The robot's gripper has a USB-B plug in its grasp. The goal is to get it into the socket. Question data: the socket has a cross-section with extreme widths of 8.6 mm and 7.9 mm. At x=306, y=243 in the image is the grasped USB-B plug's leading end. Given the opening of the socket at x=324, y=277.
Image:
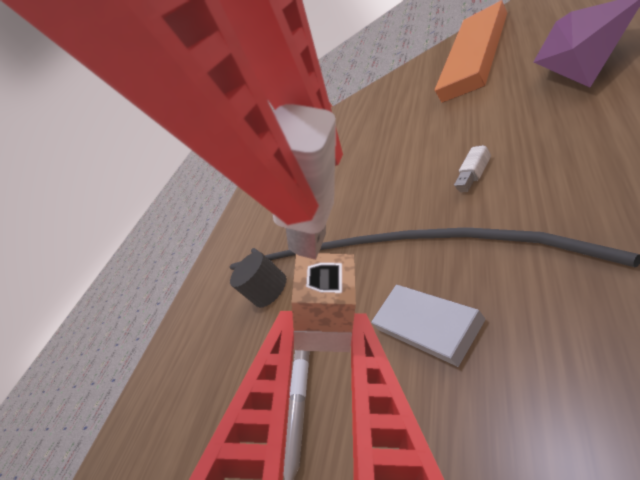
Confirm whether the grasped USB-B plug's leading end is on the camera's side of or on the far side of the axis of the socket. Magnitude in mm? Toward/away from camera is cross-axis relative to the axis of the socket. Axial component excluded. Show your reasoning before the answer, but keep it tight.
Tip at x=306, y=243, socket at x=324, y=277
Gap along the axis ≈ 11.3 mm
Pushed straight in, it lands at x=307, y=273
Its miss has a component of 3.2 px away from the camera
Scale that way ≈ 2.99 px/mm
Offset = 3.2 / 2.99 = 1.1 mm
Final answer: 1.1 mm to the far side
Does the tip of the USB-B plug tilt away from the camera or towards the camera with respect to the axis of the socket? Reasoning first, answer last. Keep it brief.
Tip at x=306, y=243
30 mm back along its center line: x=299, y=145
If it were straight, that would be at x=304, y=133
The difference has a component of 11.0 px towards the camera
At about 2.93 px/mm, that's 11.0 / 2.93 = 3.8 mm
Its rear end leans asin(3.8 / 30) = 7° that way, so its tip points away from the camera
Final answer: Away
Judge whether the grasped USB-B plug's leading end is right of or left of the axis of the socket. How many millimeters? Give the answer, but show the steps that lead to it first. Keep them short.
Tip at x=306, y=243, socket at x=324, y=277
Gap along the axis ≈ 11.3 mm
Pushed straight in, it lands at x=307, y=273
Its miss has a component of 17.3 px left
Scale that way ≈ 3.85 px/mm
Offset = 17.3 / 3.85 = 4.5 mm
Final answer: 4.5 mm left
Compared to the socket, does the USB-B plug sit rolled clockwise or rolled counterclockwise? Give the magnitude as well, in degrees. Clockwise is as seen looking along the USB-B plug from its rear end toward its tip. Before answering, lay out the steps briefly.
Across its tip, its midline runs from x=292, y=240 to x=321, y=247
Matched to the socket, that would run from x=291, y=243 to x=321, y=244
So it's rolled about 15° clockwise
Final answer: 15° clockwise
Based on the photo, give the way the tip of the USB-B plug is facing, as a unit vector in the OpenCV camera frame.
[0.02, 0.61, 0.79]
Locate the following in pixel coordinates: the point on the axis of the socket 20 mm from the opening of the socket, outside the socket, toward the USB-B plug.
x=326, y=220
